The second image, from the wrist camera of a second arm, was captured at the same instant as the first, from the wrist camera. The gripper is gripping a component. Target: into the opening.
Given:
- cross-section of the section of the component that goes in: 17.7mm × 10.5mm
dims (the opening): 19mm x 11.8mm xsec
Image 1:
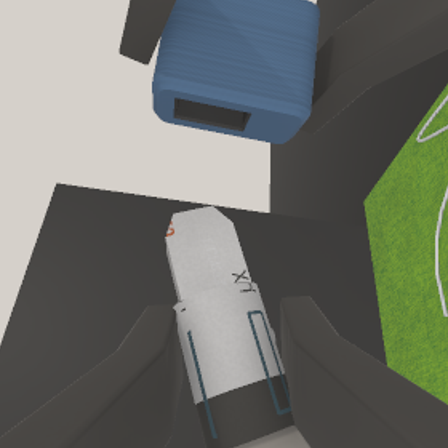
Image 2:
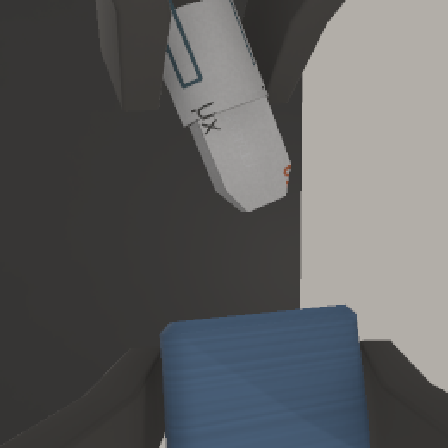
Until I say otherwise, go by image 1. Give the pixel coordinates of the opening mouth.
(211, 115)

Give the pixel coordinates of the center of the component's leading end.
(192, 214)

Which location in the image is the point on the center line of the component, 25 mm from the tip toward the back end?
(216, 301)

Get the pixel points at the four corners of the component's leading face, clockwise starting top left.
(173, 213), (212, 205), (210, 215), (173, 223)

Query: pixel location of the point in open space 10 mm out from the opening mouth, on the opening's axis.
(206, 149)

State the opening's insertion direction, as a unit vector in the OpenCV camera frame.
[0.10, -0.97, 0.24]

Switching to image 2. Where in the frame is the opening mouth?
(276, 311)

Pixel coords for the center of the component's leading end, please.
(263, 203)

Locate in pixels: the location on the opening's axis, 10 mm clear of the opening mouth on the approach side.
(272, 269)

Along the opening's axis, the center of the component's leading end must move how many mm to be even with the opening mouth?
27.4 mm

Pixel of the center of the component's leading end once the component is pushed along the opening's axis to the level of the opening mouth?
(273, 312)

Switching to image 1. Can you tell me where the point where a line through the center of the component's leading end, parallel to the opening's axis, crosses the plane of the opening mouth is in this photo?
(206, 123)

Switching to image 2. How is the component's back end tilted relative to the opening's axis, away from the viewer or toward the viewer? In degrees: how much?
Toward, 21°

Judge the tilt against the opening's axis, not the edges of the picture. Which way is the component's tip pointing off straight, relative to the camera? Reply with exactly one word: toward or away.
away

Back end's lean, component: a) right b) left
b

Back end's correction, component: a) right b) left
a

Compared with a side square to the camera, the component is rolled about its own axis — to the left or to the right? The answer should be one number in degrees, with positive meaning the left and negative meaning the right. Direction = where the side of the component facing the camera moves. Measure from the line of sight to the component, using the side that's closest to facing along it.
-17

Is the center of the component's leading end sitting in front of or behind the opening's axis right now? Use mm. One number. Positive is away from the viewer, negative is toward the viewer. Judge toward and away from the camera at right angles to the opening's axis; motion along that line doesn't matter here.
5.5

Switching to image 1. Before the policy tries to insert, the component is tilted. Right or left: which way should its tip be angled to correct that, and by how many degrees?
Right, 22 degrees
